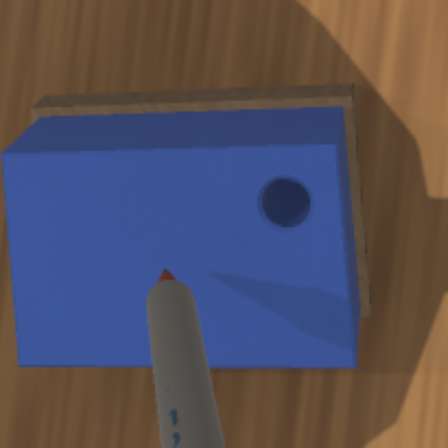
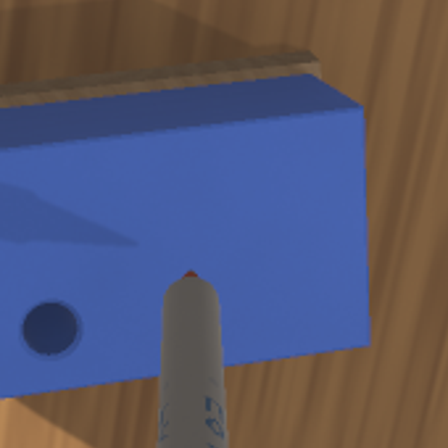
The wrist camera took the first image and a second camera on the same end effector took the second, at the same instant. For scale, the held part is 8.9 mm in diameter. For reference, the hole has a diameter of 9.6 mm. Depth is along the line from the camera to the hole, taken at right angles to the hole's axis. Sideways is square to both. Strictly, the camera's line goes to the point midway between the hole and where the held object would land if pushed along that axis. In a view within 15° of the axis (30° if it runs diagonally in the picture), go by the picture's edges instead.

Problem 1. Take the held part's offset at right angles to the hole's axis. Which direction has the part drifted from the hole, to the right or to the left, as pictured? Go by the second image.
It has drifted to the right.
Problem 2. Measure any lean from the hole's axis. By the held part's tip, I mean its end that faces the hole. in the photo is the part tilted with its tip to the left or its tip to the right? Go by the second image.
right
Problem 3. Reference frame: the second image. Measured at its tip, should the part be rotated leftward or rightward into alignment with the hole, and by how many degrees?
Leftward, 11°
